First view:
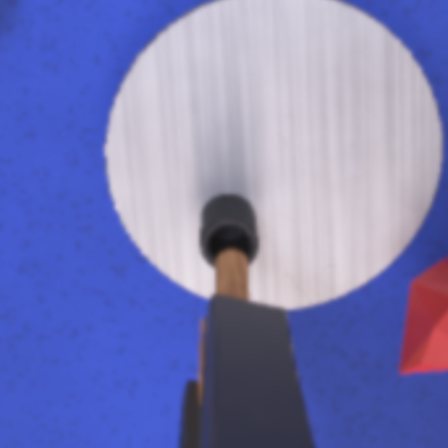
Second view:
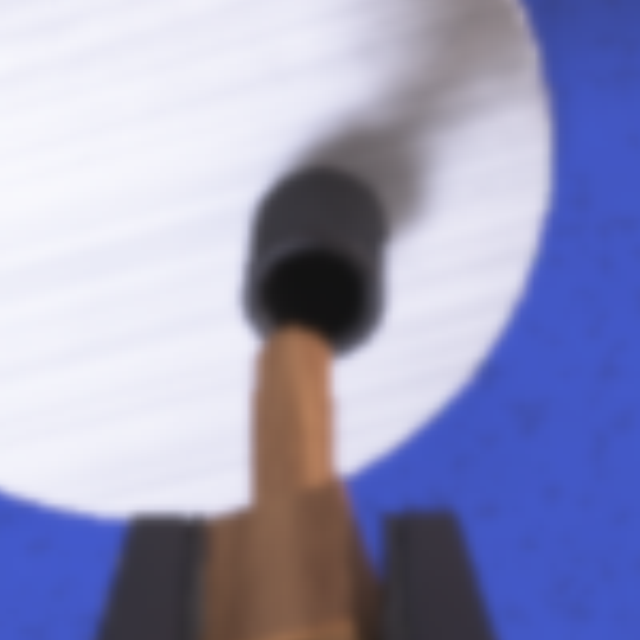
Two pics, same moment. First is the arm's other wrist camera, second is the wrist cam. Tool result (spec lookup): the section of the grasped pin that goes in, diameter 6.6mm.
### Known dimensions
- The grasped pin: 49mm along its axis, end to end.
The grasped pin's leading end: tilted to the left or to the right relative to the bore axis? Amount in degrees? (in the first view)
right, 1.2°
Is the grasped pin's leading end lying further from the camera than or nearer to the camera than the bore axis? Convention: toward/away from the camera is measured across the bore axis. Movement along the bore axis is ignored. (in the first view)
nearer
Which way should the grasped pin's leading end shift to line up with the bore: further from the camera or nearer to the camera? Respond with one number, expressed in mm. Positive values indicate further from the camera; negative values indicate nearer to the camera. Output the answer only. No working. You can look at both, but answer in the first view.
1.2
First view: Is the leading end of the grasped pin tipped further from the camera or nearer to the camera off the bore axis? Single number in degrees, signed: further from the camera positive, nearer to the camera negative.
-2.6
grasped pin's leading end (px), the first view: [231, 265]
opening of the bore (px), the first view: [229, 246]
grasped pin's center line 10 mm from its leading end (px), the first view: [231, 288]
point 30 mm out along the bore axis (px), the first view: [233, 309]
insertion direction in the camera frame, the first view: [-0.02, -0.25, 0.97]
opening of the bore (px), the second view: [313, 300]
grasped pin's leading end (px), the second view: [292, 367]
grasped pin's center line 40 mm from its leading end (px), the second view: [295, 631]
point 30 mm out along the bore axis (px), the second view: [298, 468]
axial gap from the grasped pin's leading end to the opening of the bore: 12.6 mm
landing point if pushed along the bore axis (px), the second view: [299, 301]
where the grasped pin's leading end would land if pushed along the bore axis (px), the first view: [230, 240]
